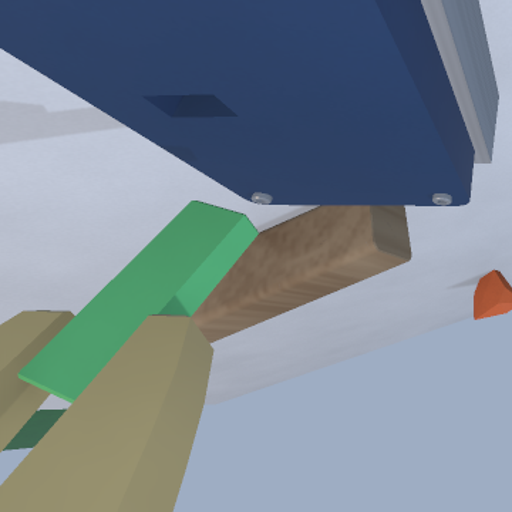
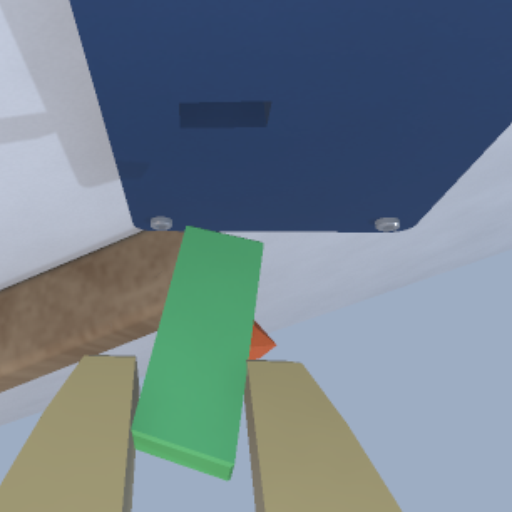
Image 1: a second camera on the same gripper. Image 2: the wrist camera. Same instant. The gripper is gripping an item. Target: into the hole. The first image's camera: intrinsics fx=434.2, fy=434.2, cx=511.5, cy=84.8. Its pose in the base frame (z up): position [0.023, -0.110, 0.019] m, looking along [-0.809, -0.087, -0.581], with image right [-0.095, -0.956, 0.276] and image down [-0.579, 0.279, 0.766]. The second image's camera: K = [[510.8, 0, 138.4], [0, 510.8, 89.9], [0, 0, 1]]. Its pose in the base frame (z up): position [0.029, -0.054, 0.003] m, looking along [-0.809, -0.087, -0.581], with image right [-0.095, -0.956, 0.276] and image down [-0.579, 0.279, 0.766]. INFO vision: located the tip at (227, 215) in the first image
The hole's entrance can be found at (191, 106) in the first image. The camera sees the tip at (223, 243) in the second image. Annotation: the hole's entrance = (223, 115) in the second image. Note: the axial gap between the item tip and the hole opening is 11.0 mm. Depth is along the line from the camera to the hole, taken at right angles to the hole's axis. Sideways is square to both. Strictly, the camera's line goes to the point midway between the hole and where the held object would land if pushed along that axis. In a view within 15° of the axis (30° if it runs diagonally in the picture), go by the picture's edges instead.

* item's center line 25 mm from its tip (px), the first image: (71, 387)
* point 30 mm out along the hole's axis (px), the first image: (63, 337)
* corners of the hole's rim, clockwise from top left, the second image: (178, 102), (272, 101), (266, 127), (180, 128)
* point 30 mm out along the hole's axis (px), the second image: (242, 387)
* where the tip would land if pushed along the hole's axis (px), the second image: (219, 171)
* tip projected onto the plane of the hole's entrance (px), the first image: (252, 154)

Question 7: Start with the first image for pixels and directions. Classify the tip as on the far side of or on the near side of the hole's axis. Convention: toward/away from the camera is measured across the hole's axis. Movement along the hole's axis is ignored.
far side

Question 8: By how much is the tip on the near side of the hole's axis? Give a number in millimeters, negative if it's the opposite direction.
-11.7

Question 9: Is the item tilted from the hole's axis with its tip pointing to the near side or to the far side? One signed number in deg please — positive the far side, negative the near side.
2

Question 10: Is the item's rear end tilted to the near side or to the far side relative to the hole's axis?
near side

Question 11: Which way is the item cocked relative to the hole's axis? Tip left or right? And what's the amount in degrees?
right, 20°

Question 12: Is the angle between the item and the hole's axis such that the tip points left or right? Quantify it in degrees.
right, 20°

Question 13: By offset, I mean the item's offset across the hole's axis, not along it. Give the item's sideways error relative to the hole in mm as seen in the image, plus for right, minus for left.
+10.9 mm

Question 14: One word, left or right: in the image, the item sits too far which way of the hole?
right

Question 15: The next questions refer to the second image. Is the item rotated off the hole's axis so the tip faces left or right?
right

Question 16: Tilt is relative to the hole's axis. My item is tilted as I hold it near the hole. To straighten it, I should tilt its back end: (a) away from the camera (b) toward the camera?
a

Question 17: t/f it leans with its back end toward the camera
true

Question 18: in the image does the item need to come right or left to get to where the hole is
right
